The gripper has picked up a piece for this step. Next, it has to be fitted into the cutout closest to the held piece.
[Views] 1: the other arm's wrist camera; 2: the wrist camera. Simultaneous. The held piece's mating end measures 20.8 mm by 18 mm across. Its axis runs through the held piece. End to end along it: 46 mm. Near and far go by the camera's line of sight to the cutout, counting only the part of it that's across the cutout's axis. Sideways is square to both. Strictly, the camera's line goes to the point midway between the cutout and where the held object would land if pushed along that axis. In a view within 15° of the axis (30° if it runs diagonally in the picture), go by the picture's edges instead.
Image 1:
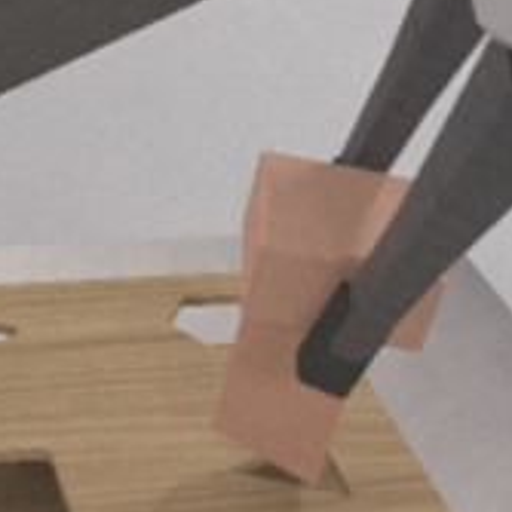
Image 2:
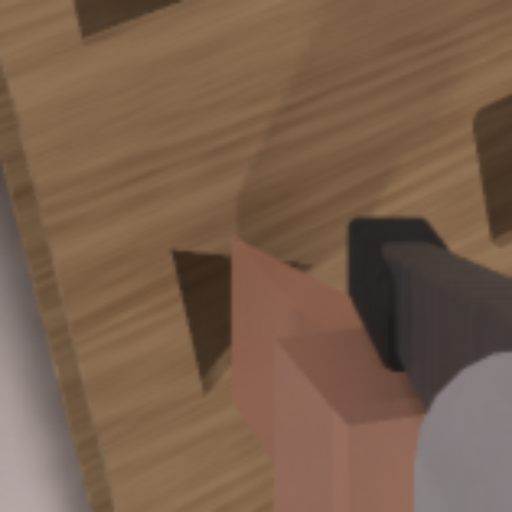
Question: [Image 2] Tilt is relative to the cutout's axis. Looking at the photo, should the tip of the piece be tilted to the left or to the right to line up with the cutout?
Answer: To the left.
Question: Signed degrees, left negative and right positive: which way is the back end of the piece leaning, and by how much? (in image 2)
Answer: -1.8°
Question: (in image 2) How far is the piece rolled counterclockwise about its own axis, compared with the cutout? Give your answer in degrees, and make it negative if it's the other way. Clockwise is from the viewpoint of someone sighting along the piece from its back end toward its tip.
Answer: -15.1
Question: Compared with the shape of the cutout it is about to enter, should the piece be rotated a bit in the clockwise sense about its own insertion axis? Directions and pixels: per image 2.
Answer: No
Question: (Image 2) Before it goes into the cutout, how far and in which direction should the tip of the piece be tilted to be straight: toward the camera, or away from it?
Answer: 9.5° toward the camera
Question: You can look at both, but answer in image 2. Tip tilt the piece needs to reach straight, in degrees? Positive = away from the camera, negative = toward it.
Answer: -9.5°
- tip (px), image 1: (280, 441)
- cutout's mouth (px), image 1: (299, 465)
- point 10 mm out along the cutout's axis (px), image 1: (306, 415)
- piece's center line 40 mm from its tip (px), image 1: (341, 242)
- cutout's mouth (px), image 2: (230, 304)
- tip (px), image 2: (276, 313)
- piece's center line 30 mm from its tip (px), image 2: (394, 449)
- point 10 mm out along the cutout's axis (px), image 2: (269, 347)
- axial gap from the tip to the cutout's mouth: 0.5 cm
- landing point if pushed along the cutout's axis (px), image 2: (256, 292)
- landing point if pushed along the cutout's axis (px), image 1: (277, 466)
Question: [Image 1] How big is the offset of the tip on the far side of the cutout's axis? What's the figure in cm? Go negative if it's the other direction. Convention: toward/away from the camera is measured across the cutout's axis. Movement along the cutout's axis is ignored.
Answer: -0.1
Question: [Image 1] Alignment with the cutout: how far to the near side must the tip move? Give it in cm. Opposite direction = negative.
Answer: -0.1
